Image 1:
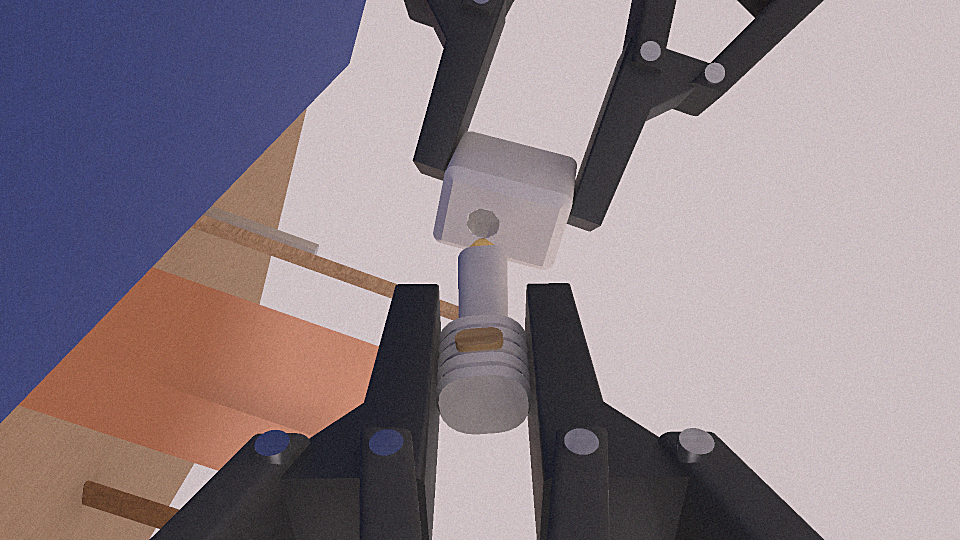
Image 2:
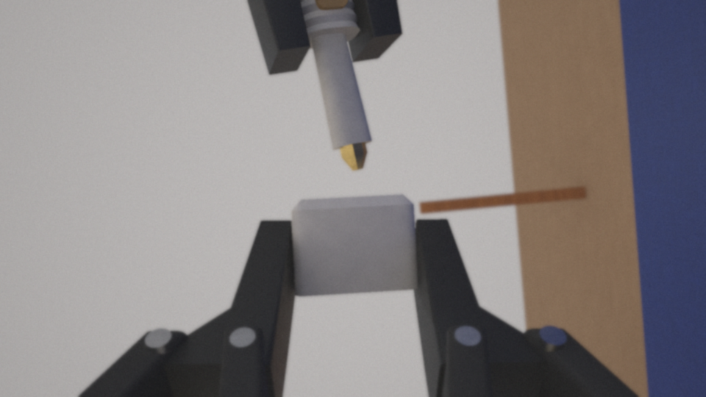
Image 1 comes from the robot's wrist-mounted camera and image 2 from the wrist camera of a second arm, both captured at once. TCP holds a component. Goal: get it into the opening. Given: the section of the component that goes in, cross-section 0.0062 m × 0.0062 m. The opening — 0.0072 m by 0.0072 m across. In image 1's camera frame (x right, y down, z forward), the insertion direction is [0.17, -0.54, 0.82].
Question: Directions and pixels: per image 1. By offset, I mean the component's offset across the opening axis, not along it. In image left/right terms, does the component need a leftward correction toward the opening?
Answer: Yes

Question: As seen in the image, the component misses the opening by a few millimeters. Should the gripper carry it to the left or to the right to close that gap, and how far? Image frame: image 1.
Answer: To the left, 1 mm

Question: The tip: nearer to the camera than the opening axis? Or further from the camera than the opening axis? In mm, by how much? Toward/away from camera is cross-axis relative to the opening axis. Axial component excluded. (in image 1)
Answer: further, 1 mm

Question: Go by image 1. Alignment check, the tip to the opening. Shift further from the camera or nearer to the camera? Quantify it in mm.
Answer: nearer, 1 mm

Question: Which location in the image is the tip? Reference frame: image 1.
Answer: [482, 242]

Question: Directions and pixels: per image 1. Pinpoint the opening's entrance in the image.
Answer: [482, 223]

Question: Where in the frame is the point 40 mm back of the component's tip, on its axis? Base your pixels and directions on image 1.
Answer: [483, 367]

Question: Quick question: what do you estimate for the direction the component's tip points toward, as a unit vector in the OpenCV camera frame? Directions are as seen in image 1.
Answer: [0.00, -0.58, 0.82]

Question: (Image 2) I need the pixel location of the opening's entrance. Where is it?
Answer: [364, 196]

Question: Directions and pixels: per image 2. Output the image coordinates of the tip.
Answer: [357, 169]

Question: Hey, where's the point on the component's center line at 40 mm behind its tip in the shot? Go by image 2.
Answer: [323, 16]

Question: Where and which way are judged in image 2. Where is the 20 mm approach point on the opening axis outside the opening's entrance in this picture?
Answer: [360, 118]

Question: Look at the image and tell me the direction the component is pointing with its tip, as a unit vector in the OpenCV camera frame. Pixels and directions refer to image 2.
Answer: [0.22, 0.98, -0.01]

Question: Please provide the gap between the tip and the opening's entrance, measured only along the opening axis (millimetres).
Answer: 7 mm

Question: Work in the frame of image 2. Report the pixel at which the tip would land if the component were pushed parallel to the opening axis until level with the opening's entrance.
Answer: [359, 197]

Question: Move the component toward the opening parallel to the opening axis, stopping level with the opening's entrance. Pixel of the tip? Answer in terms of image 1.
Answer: [487, 227]
